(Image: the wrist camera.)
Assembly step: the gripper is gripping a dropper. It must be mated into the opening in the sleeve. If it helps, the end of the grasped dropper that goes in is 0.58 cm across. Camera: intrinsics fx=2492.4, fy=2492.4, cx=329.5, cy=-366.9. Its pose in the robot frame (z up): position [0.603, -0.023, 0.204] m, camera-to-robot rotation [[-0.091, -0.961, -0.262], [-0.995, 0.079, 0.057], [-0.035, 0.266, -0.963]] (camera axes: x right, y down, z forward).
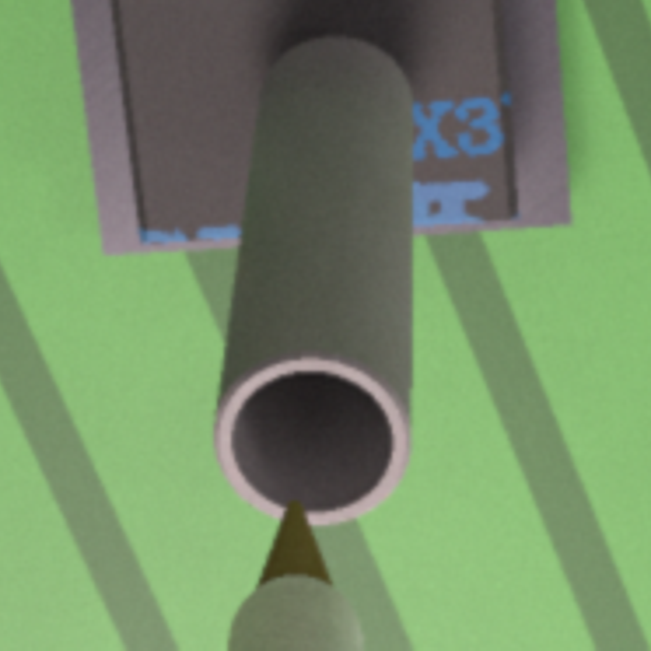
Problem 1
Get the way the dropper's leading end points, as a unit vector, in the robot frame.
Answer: [-0.34, 0.08, -0.94]
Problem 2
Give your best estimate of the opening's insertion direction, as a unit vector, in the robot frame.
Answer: [0.00, 0.00, -1.00]
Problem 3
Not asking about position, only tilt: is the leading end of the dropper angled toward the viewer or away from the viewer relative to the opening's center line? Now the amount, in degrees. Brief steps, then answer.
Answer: If it were straight, the dropper would be seen about 35° from end-on
It's seen about 15° from end-on
Its tail end leans 35 - 15 = 20° toward the viewer, so its leading end points away from the viewer
So: 20° away
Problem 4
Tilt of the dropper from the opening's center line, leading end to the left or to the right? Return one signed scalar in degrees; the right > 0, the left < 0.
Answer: -1
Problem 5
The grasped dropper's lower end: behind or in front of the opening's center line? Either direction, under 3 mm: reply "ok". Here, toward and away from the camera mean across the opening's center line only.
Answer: ok
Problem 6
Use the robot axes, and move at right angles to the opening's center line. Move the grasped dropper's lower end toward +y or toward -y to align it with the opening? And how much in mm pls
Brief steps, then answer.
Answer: Move to the right ≈ 0.8 mm, along [-0.16, -0.99, 0.00]
Move away from the viewer ≈ -0.3 mm, along [-0.99, 0.16, 0.00]
y: 0.8 × -0.99 + -0.3 × 0.16 = -0.8 mm
So: 0.8 mm -y
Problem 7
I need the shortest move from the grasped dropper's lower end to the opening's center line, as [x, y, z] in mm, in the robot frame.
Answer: [0.1, -0.8, 0.0]
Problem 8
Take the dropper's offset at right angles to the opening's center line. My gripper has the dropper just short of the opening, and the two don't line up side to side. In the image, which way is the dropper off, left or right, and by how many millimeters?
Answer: Left, 0.8 mm
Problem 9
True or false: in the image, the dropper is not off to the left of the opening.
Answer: False
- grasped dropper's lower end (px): (294, 509)
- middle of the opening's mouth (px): (312, 442)
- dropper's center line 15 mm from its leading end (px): (294, 579)
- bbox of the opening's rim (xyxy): [231, 370, 393, 512]
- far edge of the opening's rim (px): (306, 512)
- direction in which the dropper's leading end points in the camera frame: [-0.01, 0.08, 1.00]
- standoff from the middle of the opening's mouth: 7.0 mm
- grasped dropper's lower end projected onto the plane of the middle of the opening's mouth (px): (299, 444)
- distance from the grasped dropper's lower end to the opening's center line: 0.9 mm
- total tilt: 20°
